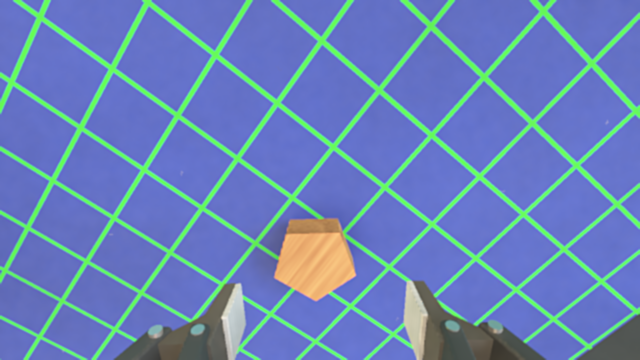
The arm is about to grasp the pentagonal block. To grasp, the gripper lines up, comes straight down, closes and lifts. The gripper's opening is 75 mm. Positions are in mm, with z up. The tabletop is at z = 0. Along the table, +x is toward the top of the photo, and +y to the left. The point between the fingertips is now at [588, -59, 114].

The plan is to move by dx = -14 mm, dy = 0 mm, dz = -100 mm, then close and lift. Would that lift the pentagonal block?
Yes

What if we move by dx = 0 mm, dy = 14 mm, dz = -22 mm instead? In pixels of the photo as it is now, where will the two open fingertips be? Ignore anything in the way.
[227, 274] and [366, 272]

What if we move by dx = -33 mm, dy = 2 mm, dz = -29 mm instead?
[257, 314] and [384, 312]
